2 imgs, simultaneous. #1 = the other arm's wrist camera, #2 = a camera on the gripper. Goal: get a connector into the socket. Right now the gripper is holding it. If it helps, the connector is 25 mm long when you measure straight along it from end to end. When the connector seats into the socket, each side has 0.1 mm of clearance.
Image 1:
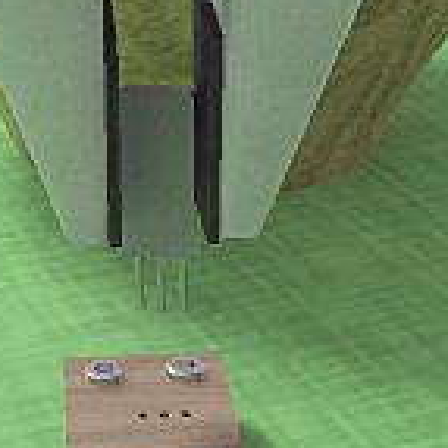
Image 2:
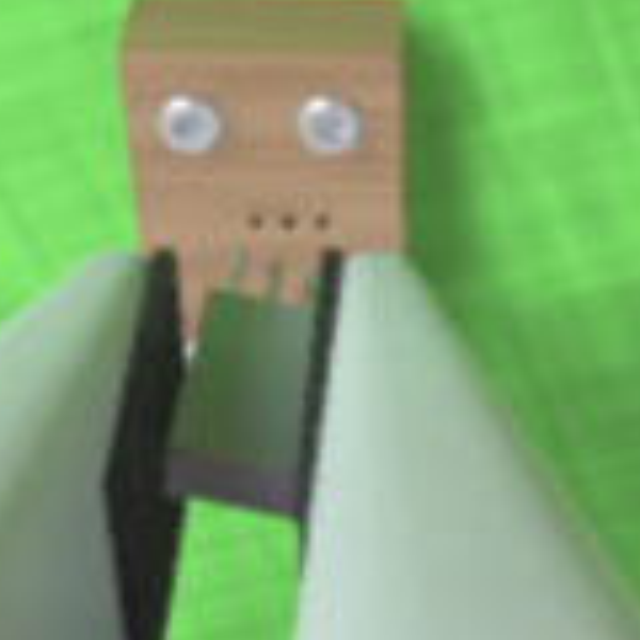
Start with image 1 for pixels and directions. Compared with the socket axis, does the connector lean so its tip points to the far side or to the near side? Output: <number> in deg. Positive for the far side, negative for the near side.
-4
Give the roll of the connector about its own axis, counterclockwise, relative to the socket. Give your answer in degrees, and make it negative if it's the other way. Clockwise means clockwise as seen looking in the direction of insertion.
-14
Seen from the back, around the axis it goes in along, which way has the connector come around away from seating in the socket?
Clockwise
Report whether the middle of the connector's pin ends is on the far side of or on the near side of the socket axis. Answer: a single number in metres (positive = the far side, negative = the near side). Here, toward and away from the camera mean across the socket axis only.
0.004
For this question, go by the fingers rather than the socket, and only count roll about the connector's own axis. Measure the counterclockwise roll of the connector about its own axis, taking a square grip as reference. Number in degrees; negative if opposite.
-14
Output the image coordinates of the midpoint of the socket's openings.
(164, 414)
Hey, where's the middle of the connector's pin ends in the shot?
(162, 311)
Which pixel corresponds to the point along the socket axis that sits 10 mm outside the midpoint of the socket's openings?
(164, 339)
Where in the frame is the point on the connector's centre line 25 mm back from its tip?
(156, 92)
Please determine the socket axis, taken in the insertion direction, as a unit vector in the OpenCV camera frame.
[0.01, 0.79, 0.62]
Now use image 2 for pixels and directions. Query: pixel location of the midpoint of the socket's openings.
(290, 223)
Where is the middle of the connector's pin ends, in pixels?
(277, 264)
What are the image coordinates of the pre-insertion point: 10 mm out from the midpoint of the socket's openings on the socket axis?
(280, 303)
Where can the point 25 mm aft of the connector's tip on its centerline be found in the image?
(234, 484)
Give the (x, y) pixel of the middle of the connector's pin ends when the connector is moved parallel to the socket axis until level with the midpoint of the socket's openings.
(289, 174)
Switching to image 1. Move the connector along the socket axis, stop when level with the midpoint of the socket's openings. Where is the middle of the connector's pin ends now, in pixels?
(162, 395)
